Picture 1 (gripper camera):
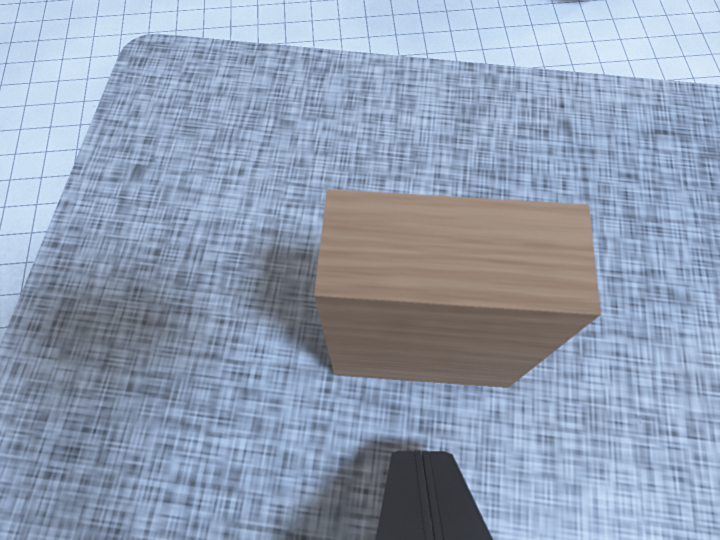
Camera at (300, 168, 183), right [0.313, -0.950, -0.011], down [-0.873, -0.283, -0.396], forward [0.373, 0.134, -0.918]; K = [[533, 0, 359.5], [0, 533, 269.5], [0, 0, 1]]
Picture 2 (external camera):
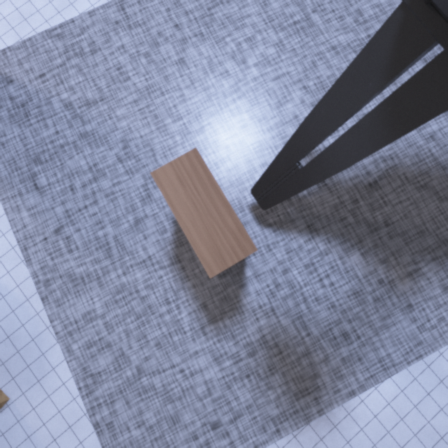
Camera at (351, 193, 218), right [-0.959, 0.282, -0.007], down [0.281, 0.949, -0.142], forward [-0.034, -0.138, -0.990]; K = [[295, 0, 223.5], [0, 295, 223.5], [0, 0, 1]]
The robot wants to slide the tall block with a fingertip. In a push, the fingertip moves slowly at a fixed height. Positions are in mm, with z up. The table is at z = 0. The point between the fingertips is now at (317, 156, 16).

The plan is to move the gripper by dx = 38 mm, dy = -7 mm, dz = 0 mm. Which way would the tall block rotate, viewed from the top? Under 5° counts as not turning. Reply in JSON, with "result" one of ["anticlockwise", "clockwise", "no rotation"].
{"result": "anticlockwise"}

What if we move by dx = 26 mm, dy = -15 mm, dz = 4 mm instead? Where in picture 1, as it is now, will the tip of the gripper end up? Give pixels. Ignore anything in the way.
(492, 385)

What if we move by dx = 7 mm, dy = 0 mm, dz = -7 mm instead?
(424, 435)
